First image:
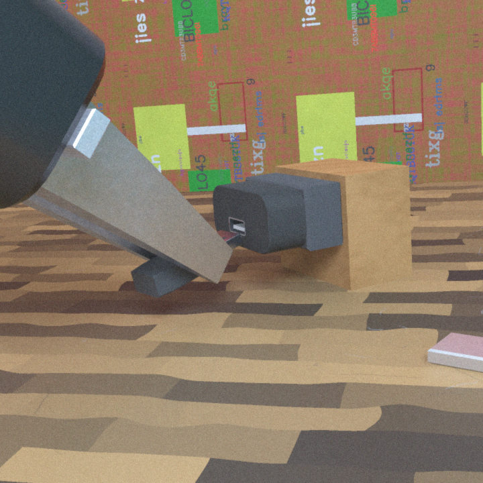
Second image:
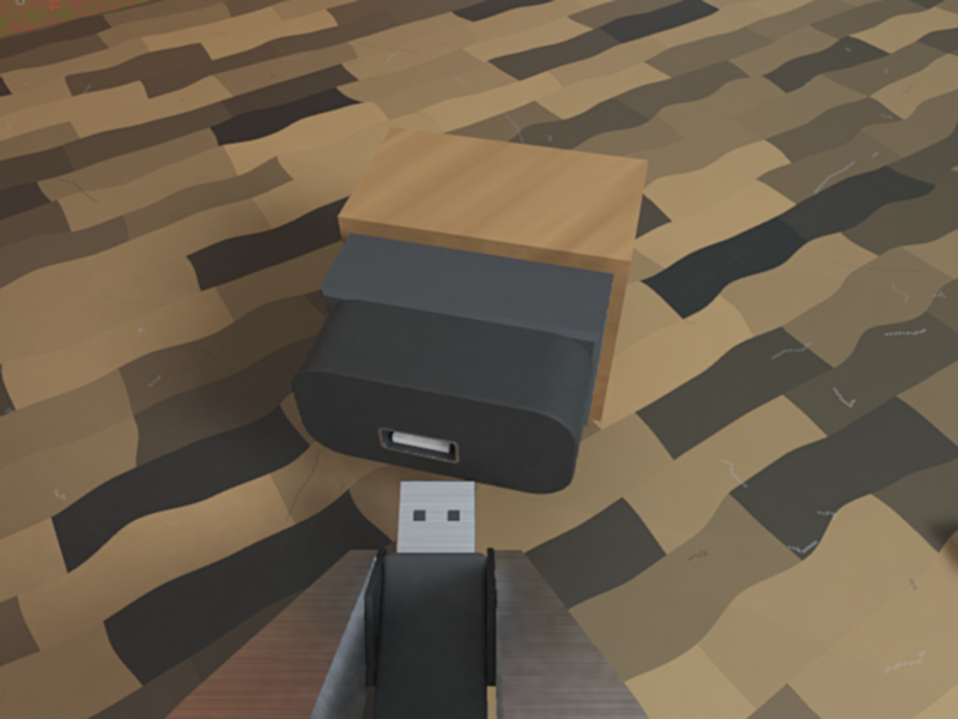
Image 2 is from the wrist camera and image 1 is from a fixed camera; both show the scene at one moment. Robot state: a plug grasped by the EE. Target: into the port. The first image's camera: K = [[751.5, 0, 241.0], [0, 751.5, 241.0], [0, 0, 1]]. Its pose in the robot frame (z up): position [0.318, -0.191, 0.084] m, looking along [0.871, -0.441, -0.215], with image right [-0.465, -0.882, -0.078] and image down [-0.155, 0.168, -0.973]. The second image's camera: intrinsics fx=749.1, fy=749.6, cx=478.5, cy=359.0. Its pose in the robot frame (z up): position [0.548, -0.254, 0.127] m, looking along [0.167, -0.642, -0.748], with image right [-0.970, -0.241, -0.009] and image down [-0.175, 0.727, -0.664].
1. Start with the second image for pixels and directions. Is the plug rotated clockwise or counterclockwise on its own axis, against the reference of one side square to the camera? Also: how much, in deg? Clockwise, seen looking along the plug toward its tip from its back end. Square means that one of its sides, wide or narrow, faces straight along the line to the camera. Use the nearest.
counterclockwise, 3°
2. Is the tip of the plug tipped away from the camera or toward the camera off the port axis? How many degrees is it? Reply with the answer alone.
toward, 9°
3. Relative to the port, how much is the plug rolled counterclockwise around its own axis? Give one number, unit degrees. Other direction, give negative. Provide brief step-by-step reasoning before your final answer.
Across its tip, its midline runs from (401, 485) to (475, 485)
Matched to the port, that would run from (401, 485) to (475, 484)
So it's rolled about 2° clockwise
So: -2
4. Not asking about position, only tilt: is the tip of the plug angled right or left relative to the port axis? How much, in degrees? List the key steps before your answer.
Tip at (438, 485)
30 mm back along its center line: (432, 687)
If it were straight, that would be at (376, 670)
The difference has a component of 60.1 px right
At about 7.24 px/mm, that's 60.1 / 7.24 = 8.3 mm
Its back end leans asin(8.3 / 30) = 16° that way, so its tip points left
So: left, 16°
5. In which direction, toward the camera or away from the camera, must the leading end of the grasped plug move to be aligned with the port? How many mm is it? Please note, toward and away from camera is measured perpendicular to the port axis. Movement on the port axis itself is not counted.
toward, 1.5 mm
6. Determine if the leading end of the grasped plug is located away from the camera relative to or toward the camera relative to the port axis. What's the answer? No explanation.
away
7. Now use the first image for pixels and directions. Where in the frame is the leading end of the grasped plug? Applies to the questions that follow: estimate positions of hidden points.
(231, 236)
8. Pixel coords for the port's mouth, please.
(237, 226)
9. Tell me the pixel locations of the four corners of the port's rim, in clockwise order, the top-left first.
(229, 218), (244, 222), (245, 234), (230, 230)
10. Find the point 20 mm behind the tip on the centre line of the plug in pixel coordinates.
(192, 258)
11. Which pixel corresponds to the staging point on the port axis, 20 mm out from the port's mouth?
(190, 234)
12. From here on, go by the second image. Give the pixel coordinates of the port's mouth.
(418, 445)
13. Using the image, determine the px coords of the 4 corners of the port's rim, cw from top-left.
(380, 428), (455, 443), (456, 461), (384, 446)
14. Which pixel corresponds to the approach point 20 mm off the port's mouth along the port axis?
(378, 554)
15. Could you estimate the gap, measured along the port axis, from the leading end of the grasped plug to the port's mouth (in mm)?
5.0 mm
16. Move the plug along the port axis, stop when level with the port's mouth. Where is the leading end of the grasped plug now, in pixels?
(446, 459)
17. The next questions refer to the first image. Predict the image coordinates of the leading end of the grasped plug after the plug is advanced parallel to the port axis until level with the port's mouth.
(243, 234)
